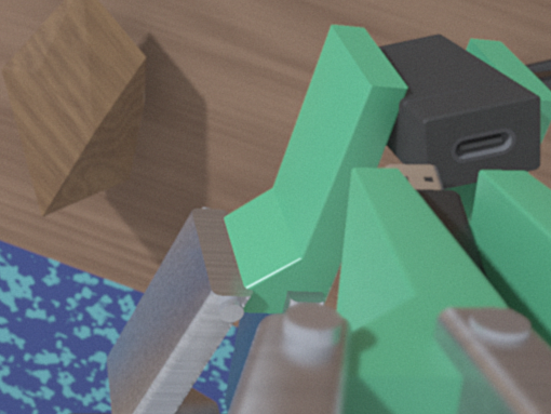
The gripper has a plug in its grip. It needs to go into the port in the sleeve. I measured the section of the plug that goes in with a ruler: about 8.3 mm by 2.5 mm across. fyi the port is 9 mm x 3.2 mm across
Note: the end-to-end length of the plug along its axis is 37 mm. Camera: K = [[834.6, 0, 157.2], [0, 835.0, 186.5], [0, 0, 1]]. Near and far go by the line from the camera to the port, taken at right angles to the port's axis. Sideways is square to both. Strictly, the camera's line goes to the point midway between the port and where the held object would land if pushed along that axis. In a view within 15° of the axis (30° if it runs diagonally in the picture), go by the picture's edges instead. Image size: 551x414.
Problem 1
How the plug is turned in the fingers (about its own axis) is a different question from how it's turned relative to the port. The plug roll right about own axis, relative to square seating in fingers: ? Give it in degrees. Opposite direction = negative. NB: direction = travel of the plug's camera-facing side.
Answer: 0
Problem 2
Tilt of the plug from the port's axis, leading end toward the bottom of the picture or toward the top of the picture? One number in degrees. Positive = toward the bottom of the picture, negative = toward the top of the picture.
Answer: -19
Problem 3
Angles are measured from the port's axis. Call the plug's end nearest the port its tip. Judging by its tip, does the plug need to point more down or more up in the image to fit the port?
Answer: down
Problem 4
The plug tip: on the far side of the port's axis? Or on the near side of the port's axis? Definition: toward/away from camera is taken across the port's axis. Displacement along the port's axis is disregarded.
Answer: near side
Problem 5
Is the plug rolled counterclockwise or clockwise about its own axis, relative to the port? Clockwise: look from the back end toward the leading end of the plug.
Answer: clockwise
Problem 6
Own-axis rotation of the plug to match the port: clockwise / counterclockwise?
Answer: counterclockwise
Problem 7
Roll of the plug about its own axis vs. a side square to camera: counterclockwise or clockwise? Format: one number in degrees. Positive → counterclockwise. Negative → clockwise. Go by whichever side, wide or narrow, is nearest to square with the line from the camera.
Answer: -23
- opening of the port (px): (483, 145)
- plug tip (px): (409, 169)
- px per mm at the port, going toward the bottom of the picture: 6.8
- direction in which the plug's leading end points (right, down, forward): [0.02, -0.71, 0.70]
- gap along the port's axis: 3 mm
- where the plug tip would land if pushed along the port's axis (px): (403, 162)
